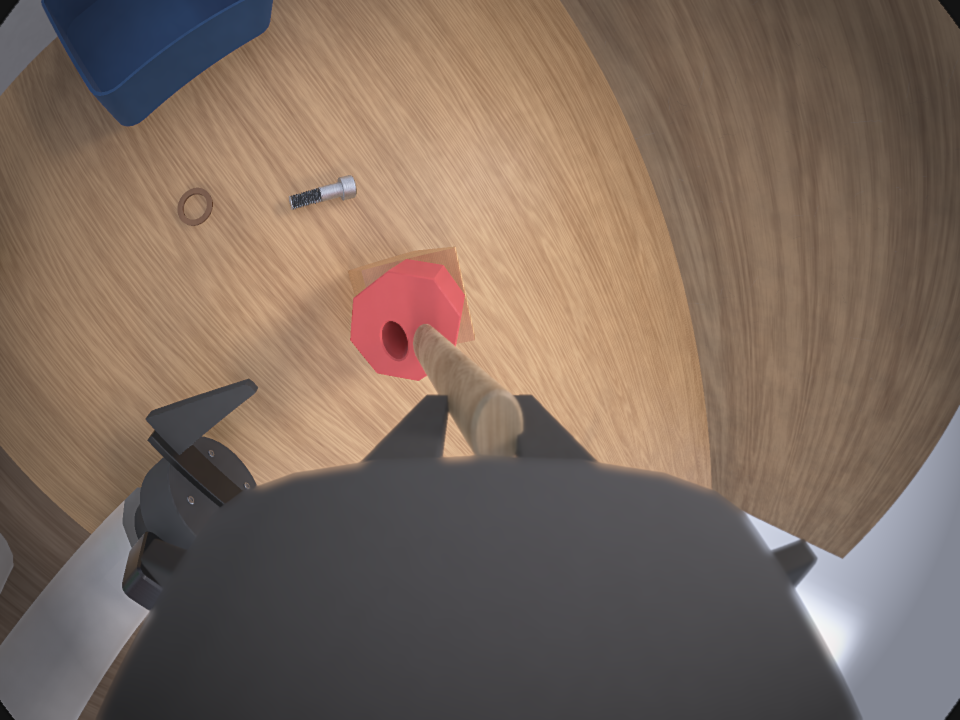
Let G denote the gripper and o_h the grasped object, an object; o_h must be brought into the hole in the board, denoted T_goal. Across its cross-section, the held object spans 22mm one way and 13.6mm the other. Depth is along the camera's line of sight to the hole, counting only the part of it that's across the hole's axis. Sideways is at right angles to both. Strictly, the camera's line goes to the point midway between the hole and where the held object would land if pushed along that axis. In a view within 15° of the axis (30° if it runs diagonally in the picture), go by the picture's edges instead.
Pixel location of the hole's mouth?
(394, 341)
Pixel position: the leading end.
(425, 343)
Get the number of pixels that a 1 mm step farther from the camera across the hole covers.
1.7
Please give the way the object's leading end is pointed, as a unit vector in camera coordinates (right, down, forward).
[-0.29, -0.24, 0.93]
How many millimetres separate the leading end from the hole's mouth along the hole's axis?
2.3 mm
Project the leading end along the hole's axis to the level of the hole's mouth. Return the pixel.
(426, 342)
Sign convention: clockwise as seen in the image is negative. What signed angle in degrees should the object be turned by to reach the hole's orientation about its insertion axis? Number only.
12
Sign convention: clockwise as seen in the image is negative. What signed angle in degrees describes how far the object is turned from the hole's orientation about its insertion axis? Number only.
-12
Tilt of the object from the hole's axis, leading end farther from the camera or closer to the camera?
Farther
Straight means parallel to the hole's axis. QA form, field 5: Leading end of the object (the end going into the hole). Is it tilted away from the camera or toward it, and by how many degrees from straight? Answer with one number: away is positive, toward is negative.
16°
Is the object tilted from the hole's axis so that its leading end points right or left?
Left
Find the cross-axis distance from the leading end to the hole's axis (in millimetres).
17.4
